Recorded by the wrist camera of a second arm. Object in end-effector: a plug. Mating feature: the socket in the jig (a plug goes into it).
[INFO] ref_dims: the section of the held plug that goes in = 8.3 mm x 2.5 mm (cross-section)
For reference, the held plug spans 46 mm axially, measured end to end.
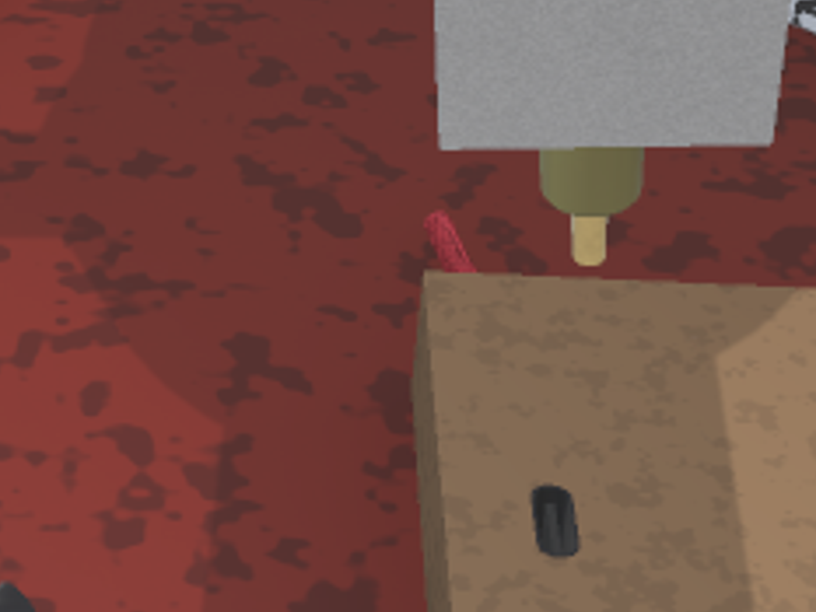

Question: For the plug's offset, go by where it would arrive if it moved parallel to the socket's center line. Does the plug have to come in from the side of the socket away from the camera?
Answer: Yes
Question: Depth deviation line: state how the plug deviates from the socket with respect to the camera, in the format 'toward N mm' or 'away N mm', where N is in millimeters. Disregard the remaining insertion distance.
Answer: away 3.7 mm
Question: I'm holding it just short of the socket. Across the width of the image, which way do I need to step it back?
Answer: To the right.
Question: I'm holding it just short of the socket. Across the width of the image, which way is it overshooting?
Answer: To the left.
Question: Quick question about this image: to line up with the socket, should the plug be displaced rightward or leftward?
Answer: It should be displaced rightward.
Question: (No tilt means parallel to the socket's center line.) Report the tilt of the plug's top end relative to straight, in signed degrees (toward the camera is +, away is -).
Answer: +11°
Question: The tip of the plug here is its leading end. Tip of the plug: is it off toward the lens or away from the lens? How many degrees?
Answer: Away from the lens, 11°
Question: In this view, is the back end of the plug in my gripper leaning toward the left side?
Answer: Yes
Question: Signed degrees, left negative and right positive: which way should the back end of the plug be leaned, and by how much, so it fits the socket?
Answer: +5°
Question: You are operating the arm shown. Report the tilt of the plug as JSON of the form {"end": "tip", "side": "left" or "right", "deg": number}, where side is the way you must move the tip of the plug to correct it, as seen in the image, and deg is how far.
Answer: {"end": "tip", "side": "left", "deg": 5}
